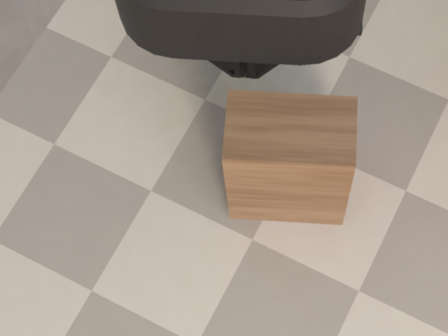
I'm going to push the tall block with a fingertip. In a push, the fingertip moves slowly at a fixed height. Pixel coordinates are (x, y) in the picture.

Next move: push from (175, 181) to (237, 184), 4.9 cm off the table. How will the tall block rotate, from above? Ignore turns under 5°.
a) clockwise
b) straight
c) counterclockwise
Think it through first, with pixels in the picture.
In the picture, it goes mostly right.
The center of mass is at (289, 161). Projected to the push's height, it's at (289, 154).
The push's line passes below the center of mass.
Pushing right, below the center of mass, turns it counterclockwise.
Answer: c
